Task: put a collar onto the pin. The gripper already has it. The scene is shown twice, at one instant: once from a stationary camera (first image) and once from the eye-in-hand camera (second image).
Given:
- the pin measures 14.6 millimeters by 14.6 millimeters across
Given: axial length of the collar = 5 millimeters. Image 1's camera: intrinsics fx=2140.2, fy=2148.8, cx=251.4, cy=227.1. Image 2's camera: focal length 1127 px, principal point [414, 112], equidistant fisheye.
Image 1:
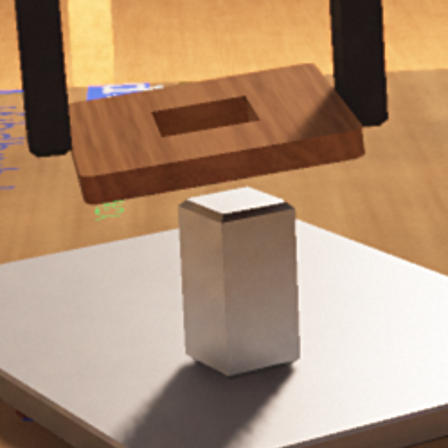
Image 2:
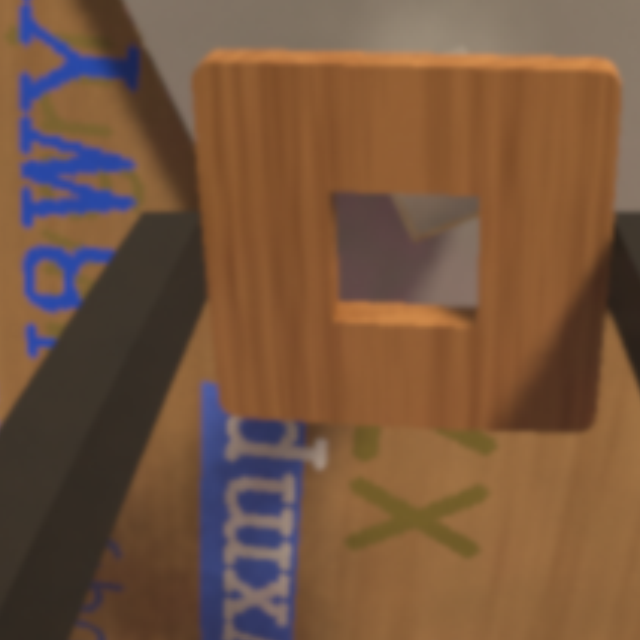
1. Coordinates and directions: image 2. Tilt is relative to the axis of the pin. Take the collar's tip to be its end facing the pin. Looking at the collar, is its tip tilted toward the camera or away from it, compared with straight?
toward
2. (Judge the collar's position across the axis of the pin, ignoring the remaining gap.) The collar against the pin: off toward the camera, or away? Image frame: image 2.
away
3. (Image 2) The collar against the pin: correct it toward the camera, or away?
toward the camera
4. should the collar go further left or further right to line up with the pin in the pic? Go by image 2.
further right
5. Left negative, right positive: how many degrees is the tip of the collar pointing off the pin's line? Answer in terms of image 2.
6°
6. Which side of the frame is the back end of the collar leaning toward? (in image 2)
Left
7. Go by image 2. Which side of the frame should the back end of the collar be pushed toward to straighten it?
Right
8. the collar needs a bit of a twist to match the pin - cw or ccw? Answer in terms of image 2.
ccw
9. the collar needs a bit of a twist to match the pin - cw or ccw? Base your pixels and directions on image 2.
ccw
